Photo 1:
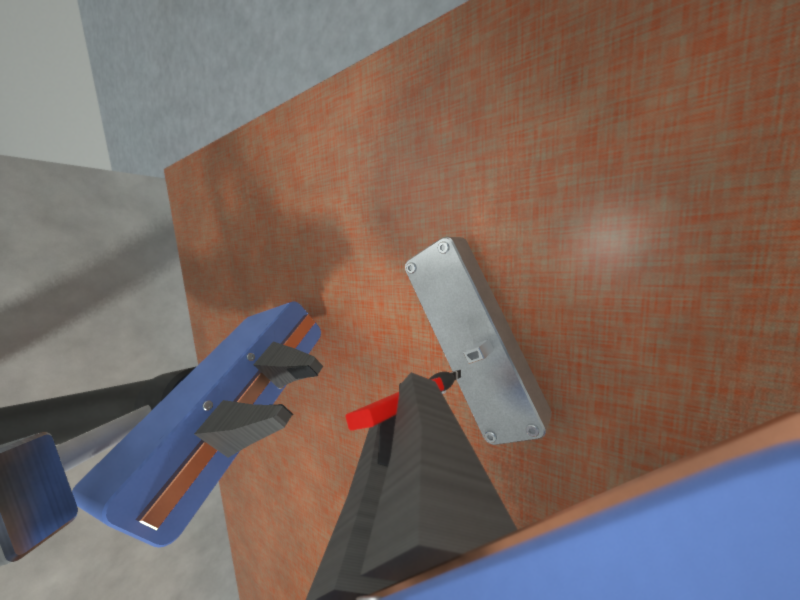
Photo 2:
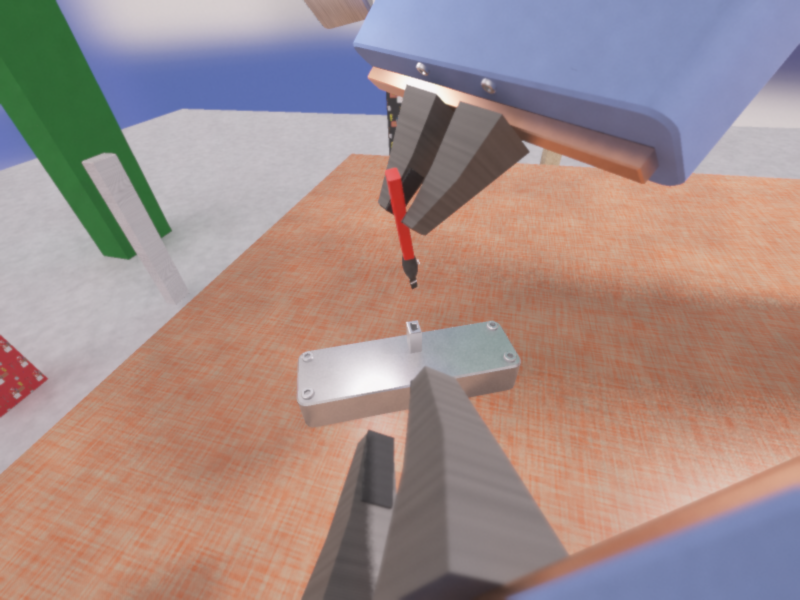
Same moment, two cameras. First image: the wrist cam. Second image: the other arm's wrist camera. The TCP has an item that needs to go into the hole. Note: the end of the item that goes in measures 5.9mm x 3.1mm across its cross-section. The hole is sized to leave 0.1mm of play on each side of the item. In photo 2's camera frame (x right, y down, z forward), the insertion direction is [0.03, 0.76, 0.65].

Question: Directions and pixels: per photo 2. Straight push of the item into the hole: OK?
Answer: No. Swing the item's tail end 7.8 deg right and 2.3 deg farther from the camera, pivoting on its tip. Shift the item 2.3 mm closer to the camera. Then slide it straight in.
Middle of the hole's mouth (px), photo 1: [473, 355]
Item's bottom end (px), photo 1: [456, 374]
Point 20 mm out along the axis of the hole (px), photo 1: [455, 370]
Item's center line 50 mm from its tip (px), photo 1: [366, 416]
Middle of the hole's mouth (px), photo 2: [414, 326]
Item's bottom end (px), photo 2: [413, 284]
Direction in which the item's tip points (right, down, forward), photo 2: [0.17, 0.73, 0.66]
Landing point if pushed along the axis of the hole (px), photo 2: [414, 323]
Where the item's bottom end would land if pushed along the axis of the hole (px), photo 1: [478, 355]

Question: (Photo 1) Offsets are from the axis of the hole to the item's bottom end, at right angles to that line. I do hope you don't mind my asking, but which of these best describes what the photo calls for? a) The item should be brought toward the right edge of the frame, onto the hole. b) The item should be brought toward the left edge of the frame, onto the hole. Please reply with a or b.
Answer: b

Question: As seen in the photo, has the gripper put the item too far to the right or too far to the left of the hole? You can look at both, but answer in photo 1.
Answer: It has put it too far to the right.
